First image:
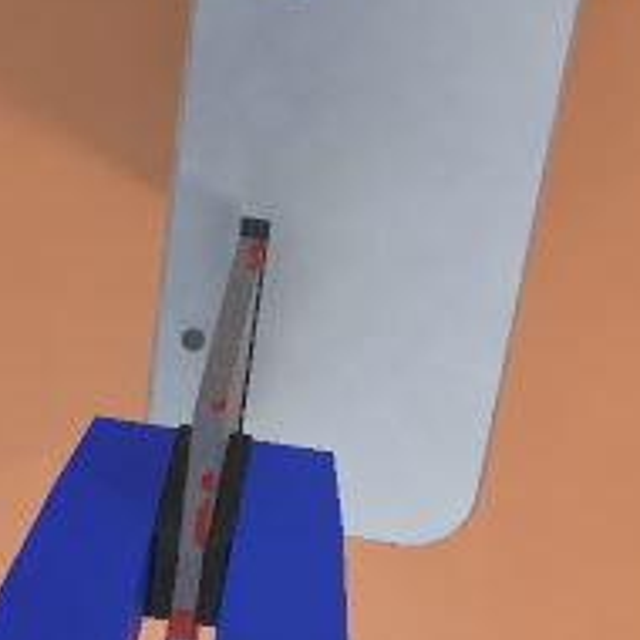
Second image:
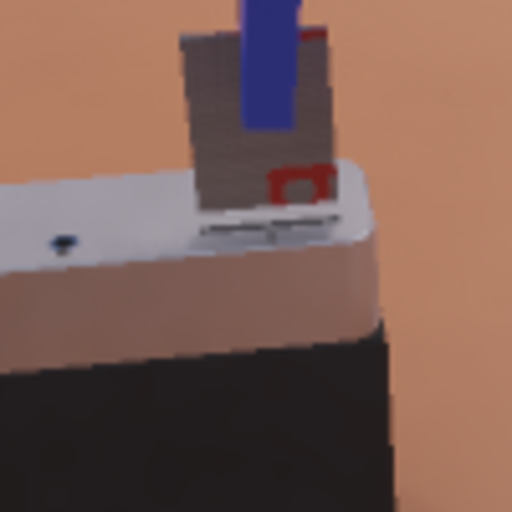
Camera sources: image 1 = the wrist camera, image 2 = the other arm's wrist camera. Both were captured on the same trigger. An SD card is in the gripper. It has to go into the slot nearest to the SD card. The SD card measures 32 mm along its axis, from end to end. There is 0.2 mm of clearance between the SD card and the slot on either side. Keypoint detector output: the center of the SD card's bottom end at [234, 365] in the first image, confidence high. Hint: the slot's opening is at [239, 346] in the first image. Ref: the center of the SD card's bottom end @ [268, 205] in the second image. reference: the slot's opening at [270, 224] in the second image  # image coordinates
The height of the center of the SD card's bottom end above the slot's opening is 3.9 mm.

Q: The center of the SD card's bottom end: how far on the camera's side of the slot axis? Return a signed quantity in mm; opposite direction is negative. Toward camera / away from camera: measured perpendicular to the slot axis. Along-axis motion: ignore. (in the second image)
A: 0
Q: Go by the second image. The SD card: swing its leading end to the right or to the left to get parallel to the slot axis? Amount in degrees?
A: 0°
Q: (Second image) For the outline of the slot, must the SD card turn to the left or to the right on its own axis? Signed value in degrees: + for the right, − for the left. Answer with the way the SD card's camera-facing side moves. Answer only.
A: 0
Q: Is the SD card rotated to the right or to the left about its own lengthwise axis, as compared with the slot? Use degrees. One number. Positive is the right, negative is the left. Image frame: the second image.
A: 0
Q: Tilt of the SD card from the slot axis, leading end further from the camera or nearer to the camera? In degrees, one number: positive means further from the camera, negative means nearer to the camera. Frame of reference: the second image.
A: 0
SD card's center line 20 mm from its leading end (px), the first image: [209, 475]
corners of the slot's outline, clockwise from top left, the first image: [242, 216], [271, 220], [236, 468], [209, 464]
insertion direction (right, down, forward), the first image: [-0.01, -0.46, 0.89]
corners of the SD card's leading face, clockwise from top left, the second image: [197, 208], [337, 196], [338, 202], [198, 213]
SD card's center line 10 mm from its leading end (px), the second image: [264, 152]
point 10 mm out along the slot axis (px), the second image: [265, 173]
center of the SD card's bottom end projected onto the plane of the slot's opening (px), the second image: [270, 224]
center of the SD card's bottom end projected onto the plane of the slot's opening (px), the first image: [239, 346]
